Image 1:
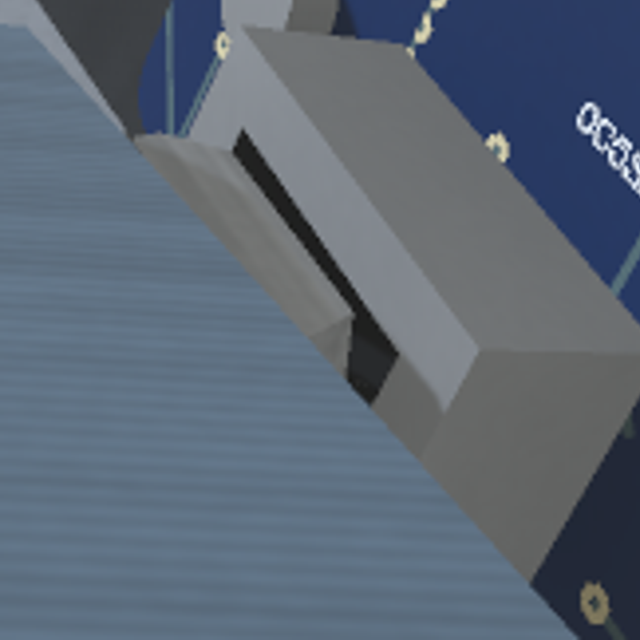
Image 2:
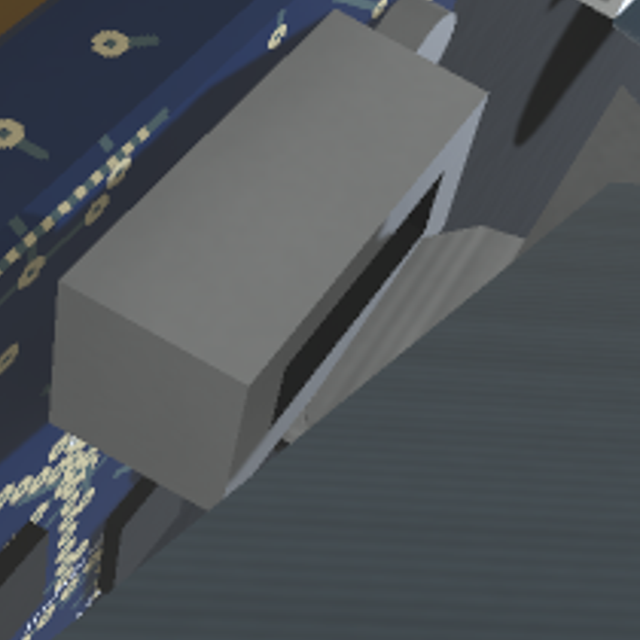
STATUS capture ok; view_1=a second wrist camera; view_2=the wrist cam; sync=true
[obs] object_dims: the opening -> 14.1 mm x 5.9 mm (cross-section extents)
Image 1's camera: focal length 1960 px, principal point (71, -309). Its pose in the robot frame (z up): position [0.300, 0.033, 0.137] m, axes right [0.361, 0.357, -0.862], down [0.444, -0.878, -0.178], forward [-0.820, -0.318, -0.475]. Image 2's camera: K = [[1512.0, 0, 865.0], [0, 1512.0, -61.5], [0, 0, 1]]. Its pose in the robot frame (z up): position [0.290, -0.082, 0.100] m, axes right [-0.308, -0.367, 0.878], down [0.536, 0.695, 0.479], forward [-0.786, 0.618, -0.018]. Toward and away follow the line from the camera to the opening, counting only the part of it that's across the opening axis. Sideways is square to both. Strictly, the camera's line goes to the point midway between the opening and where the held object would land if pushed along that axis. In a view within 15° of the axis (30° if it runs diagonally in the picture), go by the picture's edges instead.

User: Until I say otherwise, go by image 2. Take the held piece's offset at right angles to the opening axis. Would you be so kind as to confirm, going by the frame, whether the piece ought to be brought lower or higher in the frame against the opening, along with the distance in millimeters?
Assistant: Higher, 2 mm
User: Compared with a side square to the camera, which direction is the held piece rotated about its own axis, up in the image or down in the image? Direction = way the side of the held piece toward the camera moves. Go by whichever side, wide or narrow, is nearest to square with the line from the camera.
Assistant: Up
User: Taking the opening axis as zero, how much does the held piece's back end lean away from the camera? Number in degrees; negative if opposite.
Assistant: -15
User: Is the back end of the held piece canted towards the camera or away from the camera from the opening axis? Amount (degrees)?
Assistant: 15° towards
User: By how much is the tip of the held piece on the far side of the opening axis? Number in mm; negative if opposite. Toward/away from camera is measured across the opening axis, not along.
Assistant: 1
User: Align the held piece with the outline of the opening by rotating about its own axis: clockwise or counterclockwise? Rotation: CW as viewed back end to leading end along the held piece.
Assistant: Clockwise
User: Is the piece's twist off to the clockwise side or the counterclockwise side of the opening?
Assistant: counterclockwise
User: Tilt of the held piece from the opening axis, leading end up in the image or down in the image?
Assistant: Down
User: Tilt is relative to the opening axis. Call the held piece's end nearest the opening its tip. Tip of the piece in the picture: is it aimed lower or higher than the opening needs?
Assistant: lower
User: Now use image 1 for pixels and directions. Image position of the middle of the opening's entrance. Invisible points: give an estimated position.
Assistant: (288, 287)
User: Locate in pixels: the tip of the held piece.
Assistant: (283, 271)
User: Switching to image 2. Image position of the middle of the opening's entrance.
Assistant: (361, 293)
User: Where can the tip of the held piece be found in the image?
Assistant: (372, 345)
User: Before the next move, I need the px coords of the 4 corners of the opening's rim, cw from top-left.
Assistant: (445, 168), (424, 231), (269, 430), (285, 368)
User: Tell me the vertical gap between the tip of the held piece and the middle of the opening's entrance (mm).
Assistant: 2
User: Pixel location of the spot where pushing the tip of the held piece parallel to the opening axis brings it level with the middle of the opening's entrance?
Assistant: (342, 329)
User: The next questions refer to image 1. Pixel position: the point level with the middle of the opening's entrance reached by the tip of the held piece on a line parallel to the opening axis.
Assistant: (317, 273)
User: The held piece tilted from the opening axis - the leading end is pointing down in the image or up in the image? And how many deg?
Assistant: 13° up
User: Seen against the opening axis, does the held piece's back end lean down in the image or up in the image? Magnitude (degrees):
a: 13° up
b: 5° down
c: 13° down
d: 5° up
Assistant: c
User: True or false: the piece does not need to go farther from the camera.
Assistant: False
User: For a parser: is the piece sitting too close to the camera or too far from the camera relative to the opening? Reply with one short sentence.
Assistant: It is too close to the camera.
